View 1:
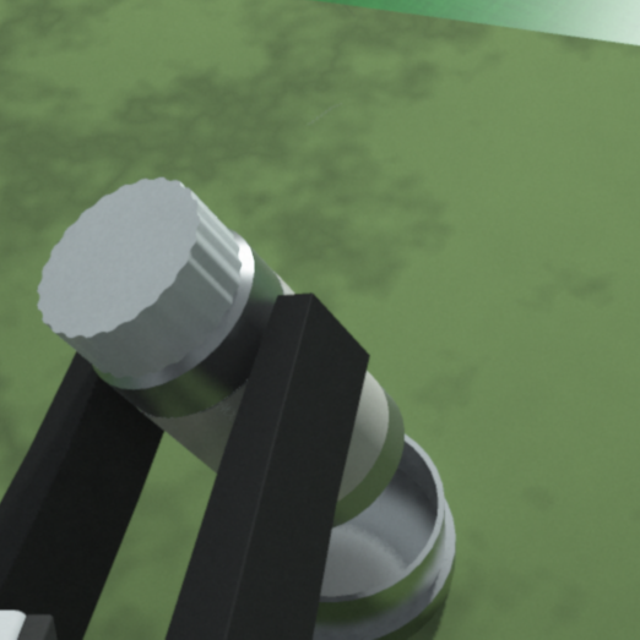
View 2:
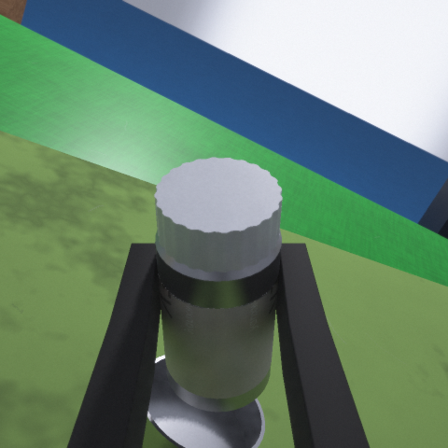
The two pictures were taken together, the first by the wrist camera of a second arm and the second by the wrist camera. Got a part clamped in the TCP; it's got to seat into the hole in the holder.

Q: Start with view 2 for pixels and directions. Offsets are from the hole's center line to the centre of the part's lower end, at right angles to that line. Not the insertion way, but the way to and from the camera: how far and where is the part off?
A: 2.1 mm too far from the camera

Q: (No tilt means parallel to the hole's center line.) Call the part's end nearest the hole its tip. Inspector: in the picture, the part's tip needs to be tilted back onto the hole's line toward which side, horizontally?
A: Left

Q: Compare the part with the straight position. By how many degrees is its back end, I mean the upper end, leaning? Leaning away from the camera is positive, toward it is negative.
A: -18.7°

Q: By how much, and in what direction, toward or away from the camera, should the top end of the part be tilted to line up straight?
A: 18.7° away from the camera

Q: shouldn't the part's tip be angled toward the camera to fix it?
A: yes
